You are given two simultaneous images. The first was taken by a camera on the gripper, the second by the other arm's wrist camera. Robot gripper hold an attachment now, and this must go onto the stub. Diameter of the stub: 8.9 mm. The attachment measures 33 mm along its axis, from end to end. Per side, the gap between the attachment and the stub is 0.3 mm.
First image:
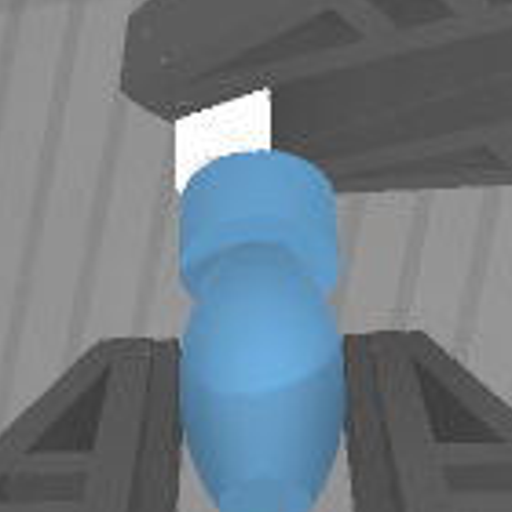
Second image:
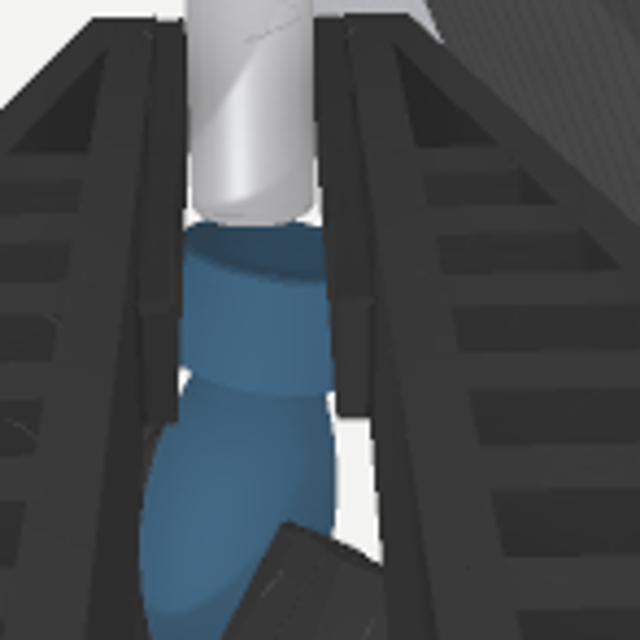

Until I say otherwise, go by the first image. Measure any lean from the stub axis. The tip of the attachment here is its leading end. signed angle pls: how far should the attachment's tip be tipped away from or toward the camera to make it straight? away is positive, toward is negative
-11°
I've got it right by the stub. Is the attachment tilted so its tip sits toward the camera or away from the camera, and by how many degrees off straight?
Tip away from the camera, 11°
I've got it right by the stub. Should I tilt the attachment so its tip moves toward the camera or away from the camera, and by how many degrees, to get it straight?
Tip toward the camera, 11°
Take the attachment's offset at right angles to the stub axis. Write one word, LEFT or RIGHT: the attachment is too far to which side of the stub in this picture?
RIGHT
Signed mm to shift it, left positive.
3.1 mm
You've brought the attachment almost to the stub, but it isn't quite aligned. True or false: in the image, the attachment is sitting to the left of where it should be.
False
